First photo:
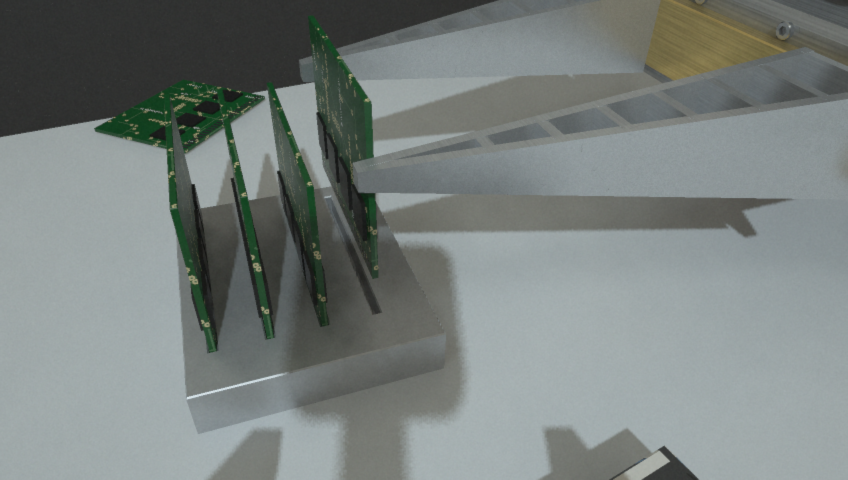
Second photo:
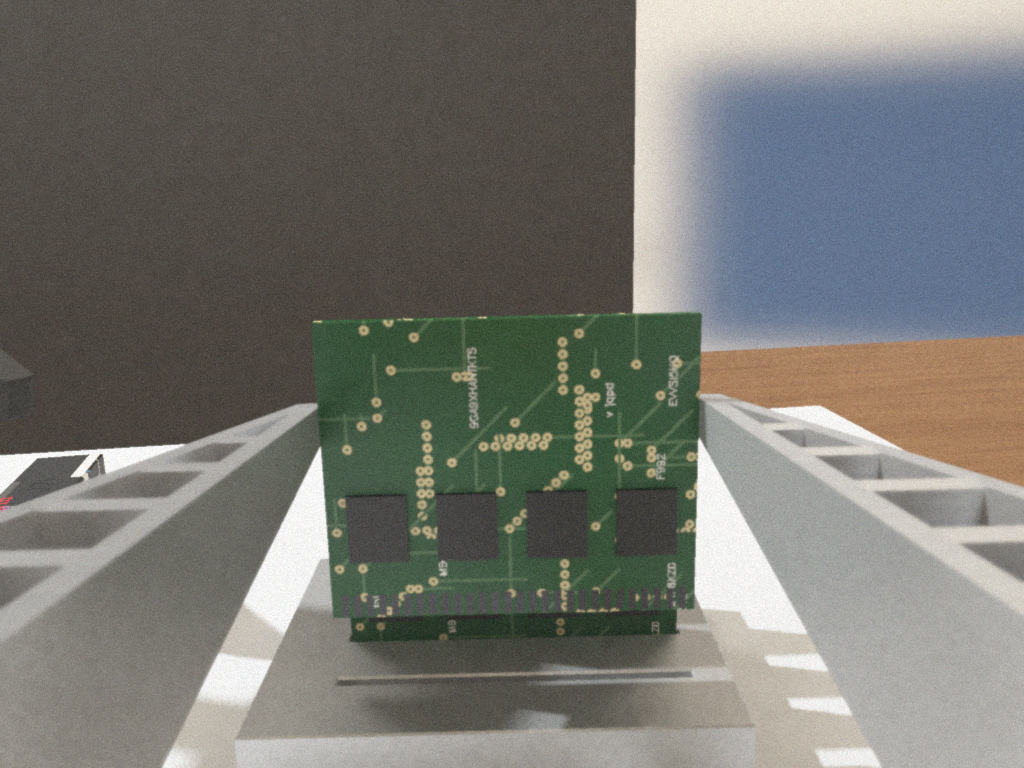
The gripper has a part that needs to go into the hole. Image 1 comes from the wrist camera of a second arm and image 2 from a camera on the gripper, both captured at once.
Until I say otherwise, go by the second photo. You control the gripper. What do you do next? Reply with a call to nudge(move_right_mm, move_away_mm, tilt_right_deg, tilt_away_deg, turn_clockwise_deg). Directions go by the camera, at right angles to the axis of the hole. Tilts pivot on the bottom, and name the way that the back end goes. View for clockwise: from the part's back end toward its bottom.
nudge(0.0, 0.0, 0, 0, 0)
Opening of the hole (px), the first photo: [349, 247]
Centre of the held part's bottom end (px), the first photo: [347, 215]
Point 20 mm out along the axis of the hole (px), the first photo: [345, 191]
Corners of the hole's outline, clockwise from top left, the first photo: [325, 198], [331, 197], [380, 310], [372, 312]
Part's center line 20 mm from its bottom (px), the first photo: [342, 155]
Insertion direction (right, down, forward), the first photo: [-0.02, 0.79, 0.61]
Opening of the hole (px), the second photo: [515, 677]
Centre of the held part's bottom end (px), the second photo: [513, 611]
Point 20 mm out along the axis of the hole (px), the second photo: [512, 564]
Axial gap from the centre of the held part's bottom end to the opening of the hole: 11.7 mm
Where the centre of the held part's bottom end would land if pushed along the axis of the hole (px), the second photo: [515, 676]
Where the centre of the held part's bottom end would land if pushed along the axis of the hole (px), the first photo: [349, 247]
